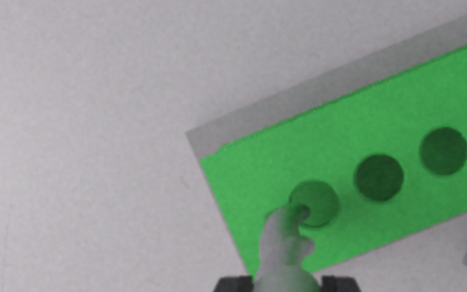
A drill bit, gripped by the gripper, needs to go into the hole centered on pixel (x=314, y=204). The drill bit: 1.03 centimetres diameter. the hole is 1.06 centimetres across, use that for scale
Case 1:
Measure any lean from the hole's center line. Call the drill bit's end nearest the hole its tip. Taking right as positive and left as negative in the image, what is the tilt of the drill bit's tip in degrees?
-4.9°
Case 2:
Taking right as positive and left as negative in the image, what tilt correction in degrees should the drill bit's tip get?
4.9°
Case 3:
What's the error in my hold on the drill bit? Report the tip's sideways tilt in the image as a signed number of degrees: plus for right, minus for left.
-4.9°
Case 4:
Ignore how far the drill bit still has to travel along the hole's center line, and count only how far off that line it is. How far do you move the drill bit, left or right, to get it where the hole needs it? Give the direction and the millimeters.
5.7 mm right
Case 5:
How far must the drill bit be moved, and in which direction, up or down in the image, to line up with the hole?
1.8 mm up
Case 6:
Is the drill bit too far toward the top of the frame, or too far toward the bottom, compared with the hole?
Too far toward the bottom
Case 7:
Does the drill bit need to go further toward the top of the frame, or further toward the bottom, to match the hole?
Further toward the top
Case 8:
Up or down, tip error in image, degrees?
Up 1.7°
